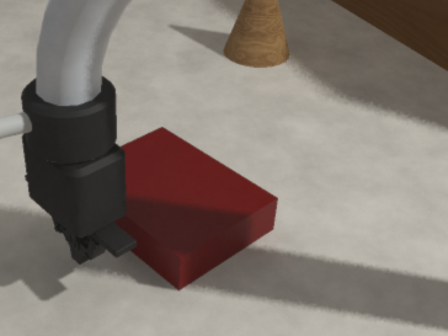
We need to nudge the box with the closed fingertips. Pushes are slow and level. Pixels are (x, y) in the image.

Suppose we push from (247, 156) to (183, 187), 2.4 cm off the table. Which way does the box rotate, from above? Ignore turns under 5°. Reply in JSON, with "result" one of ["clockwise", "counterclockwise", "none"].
{"result": "none"}
